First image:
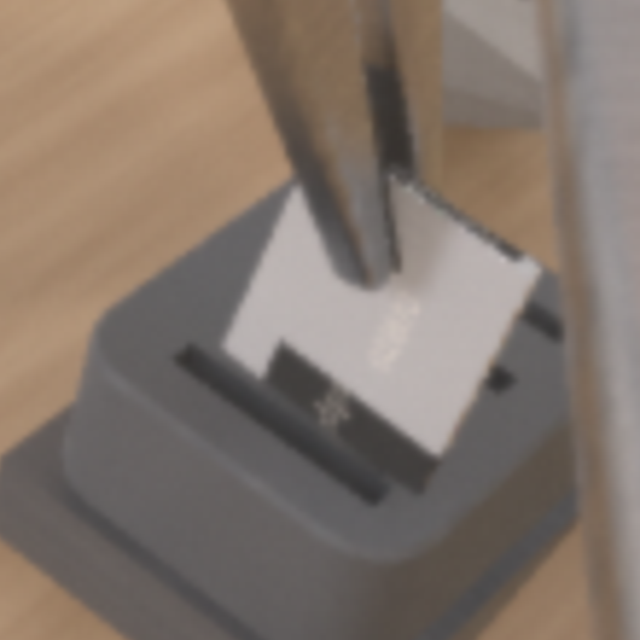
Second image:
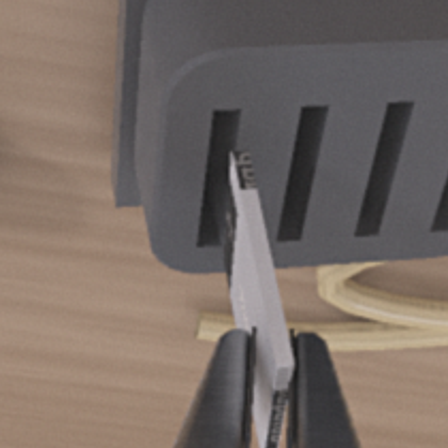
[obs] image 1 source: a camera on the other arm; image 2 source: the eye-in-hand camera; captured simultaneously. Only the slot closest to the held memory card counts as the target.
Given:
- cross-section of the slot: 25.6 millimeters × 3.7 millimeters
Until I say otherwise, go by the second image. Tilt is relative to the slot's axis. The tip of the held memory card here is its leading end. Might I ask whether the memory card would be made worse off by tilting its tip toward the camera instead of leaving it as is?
Yes

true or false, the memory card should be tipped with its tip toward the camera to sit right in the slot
false

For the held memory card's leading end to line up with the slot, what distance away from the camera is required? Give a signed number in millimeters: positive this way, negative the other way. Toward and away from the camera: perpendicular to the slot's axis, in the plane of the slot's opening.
-3.7

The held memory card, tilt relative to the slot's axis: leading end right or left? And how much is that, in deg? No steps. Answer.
2° right

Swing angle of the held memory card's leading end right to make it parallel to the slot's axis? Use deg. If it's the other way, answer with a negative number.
-2

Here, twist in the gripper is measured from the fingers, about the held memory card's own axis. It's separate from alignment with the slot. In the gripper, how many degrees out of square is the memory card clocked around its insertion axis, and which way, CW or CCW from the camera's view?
3° CW

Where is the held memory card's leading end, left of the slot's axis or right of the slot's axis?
Right

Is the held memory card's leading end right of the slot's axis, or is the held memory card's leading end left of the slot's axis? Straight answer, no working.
Right

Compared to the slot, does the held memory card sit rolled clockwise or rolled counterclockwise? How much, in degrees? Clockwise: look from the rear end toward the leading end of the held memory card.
4° counterclockwise

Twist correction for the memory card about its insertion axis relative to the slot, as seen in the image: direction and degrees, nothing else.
clockwise 4°
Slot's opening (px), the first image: x=280, y=423
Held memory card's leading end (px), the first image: x=323, y=417
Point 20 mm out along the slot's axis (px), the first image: x=325, y=273
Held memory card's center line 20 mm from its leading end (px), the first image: x=389, y=282
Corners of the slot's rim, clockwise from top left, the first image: x=170, y=359, x=192, y=343, x=394, y=488, x=373, y=507
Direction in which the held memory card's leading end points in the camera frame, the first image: [-0.27, 0.78, 0.57]
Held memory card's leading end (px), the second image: x=234, y=206
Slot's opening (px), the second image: x=217, y=181
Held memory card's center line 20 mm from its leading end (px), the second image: x=260, y=332
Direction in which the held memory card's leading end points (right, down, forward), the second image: [-0.16, -0.85, 0.50]
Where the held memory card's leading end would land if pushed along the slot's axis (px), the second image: x=232, y=197
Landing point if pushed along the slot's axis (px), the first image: x=319, y=429
